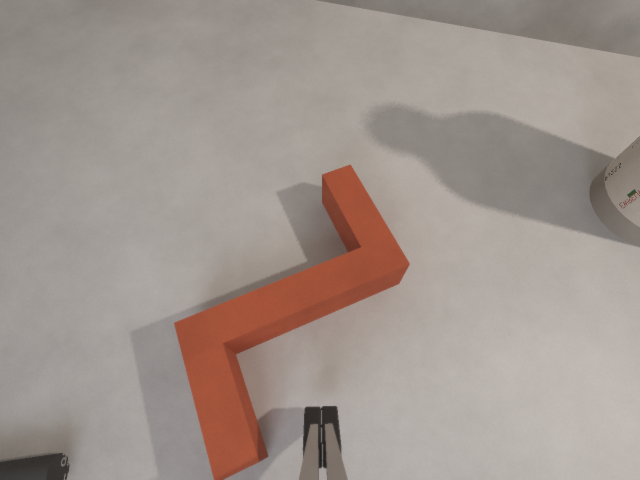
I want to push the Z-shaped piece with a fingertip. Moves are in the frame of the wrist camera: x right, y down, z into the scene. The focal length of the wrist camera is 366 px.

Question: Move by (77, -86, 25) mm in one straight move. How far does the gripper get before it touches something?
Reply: All the way

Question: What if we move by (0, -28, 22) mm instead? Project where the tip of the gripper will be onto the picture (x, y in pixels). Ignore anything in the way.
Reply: (321, 343)

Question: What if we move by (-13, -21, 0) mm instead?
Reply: (293, 370)
